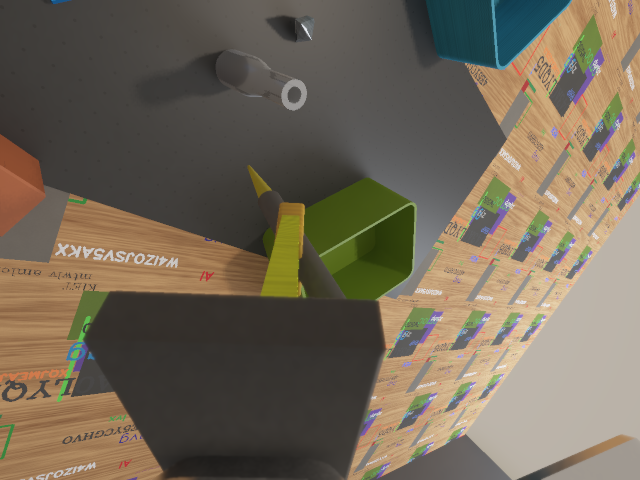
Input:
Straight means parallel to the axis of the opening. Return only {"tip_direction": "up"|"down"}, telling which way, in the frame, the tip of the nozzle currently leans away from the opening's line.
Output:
{"tip_direction": "up"}

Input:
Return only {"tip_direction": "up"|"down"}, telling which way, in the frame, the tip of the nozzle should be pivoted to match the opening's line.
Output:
{"tip_direction": "down"}

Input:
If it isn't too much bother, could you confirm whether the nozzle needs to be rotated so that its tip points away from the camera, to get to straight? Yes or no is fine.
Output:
No

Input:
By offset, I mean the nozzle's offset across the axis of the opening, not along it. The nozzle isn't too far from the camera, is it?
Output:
No, it isn't.

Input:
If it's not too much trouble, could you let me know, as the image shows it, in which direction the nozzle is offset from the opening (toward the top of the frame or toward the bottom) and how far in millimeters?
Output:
Toward the bottom of the frame, 38.1 mm

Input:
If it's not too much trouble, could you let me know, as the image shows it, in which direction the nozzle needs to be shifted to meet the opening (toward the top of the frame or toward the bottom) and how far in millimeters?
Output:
Toward the top of the frame, 38.1 mm

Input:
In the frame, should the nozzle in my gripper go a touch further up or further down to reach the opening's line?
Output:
up
